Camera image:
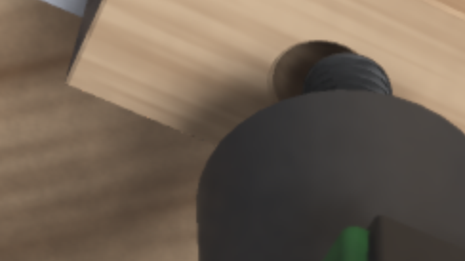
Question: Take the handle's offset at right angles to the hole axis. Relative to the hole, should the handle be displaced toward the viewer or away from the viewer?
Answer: Away from the viewer
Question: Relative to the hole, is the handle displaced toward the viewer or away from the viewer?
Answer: Toward the viewer
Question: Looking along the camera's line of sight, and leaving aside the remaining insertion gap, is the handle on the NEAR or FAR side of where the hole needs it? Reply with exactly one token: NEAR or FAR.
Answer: NEAR
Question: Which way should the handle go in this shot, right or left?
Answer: It should go left.
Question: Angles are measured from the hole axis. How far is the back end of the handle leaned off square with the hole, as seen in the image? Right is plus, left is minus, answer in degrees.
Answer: 3°
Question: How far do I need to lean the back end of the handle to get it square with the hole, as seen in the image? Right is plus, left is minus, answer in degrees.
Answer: -3°
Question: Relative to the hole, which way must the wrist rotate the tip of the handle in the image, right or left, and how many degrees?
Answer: Right, 3 degrees
